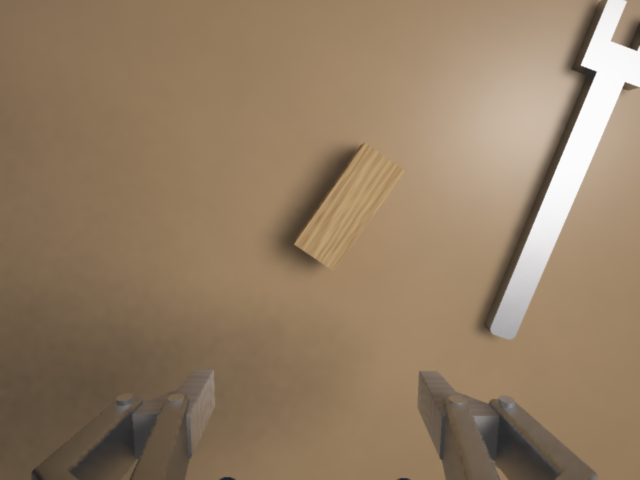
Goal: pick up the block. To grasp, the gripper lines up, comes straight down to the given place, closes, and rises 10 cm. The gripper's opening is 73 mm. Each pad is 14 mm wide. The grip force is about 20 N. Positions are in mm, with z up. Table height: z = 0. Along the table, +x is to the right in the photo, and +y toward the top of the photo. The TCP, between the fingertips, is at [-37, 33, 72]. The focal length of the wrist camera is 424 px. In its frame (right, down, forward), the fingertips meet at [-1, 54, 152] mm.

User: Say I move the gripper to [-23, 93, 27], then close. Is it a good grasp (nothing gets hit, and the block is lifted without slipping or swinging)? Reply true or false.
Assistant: false
